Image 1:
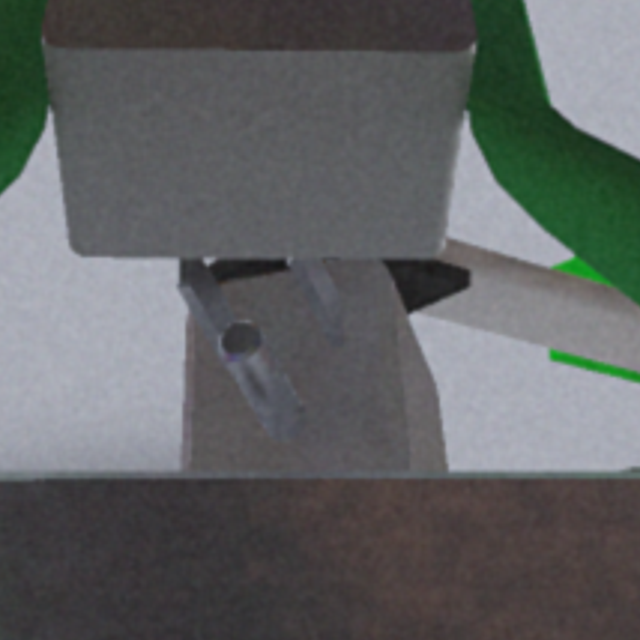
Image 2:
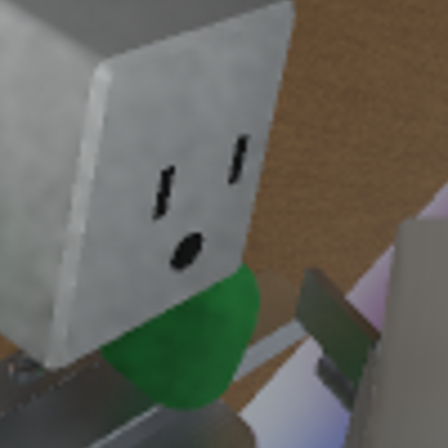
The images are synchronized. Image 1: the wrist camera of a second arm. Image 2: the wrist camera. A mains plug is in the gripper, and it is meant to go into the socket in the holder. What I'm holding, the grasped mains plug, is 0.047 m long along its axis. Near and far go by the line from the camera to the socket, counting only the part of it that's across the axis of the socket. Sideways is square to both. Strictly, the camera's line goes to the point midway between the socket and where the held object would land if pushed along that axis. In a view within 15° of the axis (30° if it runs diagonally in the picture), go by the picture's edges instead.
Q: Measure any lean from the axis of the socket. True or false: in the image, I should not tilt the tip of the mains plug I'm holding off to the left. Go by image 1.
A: True

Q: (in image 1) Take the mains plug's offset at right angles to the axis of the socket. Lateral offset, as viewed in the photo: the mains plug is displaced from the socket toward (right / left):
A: Right
